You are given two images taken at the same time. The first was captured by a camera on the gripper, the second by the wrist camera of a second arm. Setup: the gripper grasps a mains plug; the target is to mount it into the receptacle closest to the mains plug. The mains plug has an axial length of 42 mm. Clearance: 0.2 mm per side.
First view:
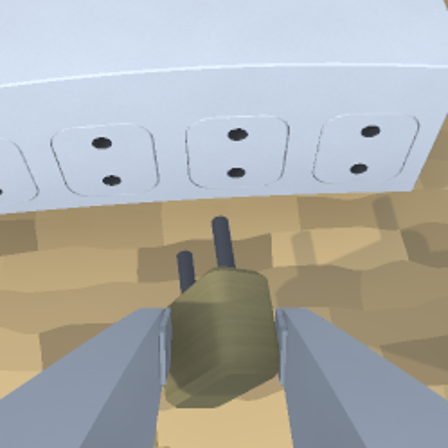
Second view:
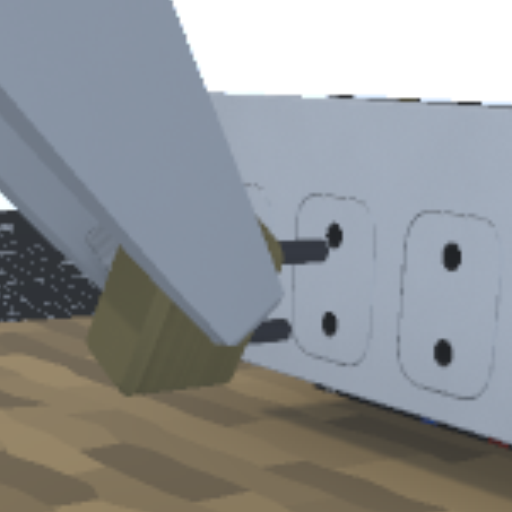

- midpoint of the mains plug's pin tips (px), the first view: [201, 237]
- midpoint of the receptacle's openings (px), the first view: [237, 154]
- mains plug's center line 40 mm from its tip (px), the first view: [221, 384]
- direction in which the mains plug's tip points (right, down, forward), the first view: [-0.13, -0.93, 0.35]
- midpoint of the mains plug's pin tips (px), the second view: [304, 291]
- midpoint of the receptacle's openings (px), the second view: [447, 305]
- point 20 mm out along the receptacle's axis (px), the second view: [370, 311]
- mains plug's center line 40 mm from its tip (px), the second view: [133, 303]
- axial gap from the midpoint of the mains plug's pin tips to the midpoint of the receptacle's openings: 28 mm
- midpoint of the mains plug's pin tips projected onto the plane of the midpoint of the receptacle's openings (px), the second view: [410, 284]
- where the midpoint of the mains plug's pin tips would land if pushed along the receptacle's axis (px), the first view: [196, 151]

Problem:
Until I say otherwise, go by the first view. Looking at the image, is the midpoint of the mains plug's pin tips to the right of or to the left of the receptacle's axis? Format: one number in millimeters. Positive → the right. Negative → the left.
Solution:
-11

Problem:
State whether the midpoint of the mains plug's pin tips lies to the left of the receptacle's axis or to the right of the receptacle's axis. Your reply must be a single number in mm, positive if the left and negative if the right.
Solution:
+11

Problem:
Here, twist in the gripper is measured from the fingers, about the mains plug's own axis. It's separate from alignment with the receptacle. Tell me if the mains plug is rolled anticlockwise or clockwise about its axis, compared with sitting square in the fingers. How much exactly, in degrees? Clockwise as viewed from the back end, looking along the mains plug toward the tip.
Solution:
clockwise, 31°

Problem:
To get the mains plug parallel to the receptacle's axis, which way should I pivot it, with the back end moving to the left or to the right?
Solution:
left

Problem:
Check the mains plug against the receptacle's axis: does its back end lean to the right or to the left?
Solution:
right

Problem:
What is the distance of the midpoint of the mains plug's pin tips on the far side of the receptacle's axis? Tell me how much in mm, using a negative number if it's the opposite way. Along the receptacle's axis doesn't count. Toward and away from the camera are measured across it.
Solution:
-3

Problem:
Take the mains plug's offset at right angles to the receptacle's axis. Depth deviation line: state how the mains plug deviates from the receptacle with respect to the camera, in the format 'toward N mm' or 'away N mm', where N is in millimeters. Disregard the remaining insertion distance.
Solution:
toward 3 mm

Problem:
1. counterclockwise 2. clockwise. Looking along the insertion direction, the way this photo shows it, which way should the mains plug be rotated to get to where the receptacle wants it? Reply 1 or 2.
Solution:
1

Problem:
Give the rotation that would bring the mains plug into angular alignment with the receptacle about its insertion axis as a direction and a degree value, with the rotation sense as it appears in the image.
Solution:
anticlockwise 31 deg
